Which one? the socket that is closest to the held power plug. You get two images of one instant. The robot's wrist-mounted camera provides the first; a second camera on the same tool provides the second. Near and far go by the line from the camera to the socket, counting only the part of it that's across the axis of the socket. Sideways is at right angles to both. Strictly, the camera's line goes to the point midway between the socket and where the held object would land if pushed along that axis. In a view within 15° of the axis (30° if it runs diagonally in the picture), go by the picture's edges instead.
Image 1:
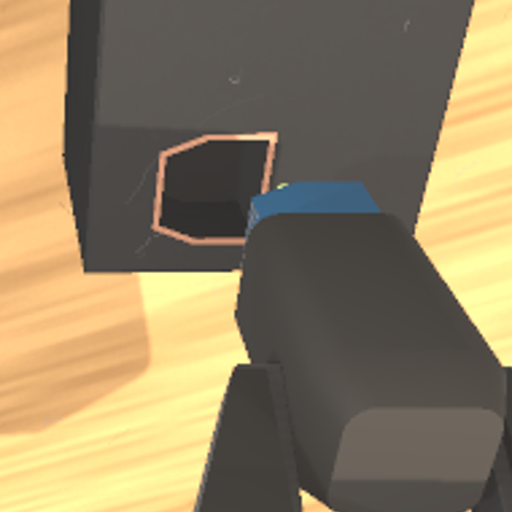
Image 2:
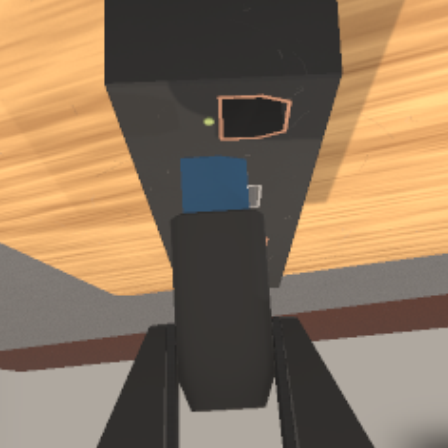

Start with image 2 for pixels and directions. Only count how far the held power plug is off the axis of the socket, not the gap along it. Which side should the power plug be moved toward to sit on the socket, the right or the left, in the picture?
right

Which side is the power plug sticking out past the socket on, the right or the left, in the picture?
left

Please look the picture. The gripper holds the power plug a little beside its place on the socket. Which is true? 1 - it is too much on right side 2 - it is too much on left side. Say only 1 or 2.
2

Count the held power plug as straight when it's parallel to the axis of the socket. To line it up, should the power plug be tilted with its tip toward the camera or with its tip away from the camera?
Tilt it 2° with its tip away from the camera.
